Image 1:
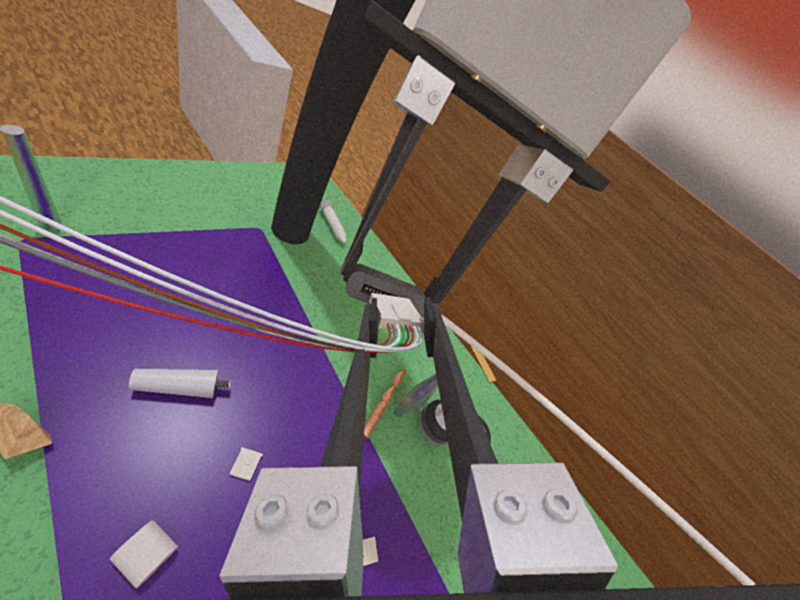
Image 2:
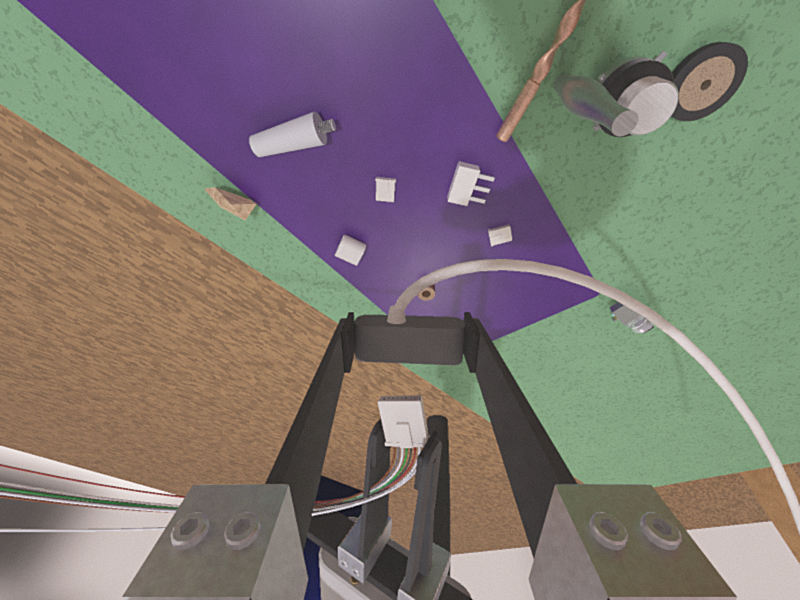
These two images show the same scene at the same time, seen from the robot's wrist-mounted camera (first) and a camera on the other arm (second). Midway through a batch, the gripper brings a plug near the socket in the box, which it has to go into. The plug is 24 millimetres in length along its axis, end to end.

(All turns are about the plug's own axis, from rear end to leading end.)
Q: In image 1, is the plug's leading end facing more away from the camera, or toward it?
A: away

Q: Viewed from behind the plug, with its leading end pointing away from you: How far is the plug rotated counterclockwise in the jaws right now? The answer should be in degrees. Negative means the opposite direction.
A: -17
